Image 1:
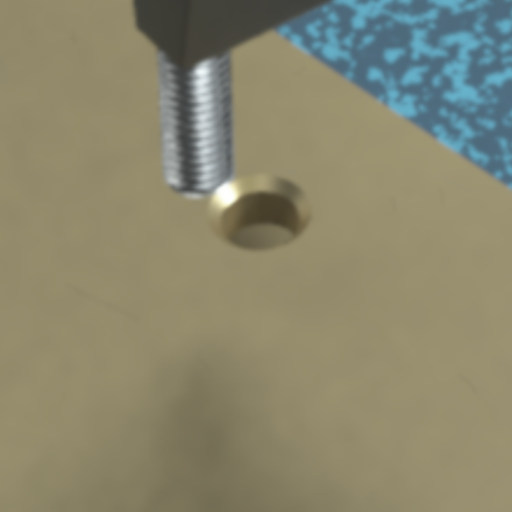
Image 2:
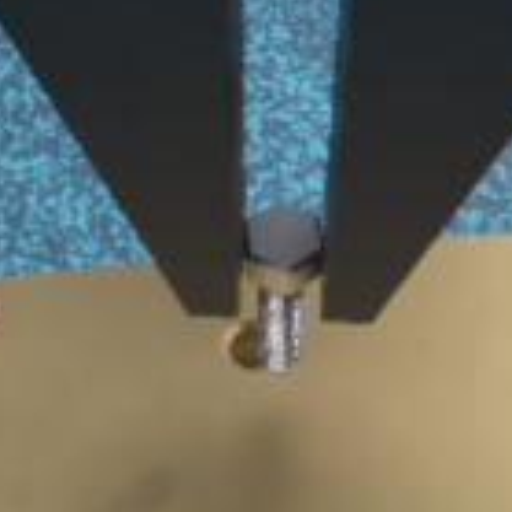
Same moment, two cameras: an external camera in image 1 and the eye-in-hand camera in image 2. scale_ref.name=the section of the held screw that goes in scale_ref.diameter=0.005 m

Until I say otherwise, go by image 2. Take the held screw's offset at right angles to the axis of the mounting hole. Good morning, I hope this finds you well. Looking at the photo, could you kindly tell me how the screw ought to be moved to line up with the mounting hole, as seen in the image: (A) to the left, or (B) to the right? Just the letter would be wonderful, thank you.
A
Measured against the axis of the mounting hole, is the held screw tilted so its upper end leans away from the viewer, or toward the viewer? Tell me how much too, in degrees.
away, 3 deg
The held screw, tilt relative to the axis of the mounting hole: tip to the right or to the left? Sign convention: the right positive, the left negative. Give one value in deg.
1
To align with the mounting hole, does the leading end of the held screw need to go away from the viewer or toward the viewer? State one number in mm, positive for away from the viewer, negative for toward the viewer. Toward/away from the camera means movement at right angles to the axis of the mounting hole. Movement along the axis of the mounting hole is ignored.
6.9
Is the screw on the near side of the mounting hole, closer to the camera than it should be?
Yes
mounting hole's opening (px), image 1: (259, 212)
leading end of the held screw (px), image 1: (199, 175)
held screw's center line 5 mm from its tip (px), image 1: (197, 122)
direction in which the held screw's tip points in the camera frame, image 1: [-0.05, 0.73, 0.68]
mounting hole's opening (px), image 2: (251, 345)
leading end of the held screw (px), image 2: (278, 356)
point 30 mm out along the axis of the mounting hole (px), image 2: (254, 219)
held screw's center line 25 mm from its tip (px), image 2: (283, 234)
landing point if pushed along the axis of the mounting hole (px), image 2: (275, 395)
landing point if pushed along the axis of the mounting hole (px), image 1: (208, 284)
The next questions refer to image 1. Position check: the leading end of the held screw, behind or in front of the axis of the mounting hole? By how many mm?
in front, 6.6 mm
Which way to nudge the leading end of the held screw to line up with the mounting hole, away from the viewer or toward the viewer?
away
